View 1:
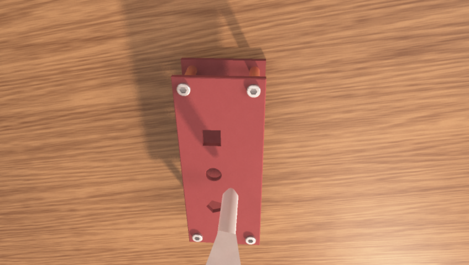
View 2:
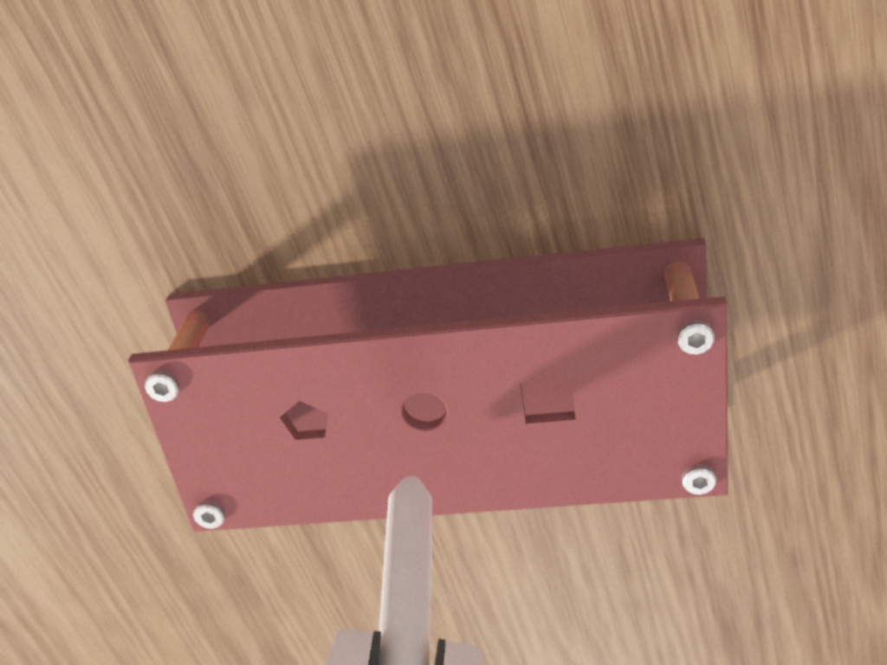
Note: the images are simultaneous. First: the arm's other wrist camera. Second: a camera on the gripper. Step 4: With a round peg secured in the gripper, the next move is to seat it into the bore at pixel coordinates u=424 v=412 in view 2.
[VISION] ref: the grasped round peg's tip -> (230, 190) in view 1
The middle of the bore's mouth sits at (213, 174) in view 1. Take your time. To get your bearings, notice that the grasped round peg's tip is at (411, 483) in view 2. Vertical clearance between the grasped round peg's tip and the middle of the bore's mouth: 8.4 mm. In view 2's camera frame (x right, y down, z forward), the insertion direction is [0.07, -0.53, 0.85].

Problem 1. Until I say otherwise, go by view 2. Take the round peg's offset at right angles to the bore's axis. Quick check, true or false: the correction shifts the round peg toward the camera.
True
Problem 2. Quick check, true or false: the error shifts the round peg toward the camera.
False
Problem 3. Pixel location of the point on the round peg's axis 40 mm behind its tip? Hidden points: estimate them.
(403, 660)
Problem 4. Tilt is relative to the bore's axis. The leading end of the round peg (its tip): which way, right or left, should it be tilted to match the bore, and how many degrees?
Right, 4°
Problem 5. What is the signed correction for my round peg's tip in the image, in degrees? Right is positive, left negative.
4°
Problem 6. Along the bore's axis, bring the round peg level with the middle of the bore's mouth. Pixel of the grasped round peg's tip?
(415, 454)
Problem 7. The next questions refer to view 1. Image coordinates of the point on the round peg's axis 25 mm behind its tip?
(227, 225)
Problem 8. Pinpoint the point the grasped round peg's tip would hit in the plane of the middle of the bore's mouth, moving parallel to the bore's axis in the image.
(232, 180)
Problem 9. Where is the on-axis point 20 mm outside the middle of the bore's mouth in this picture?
(208, 200)
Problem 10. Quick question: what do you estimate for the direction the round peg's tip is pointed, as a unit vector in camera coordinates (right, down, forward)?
[0.05, -0.47, 0.88]
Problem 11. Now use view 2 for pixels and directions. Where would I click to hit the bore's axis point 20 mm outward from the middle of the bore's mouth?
(414, 482)
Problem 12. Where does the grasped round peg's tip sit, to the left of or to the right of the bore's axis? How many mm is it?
left, 1 mm
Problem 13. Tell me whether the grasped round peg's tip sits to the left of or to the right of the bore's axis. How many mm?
left, 1 mm
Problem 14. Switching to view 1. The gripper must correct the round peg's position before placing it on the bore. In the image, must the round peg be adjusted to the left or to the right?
To the left
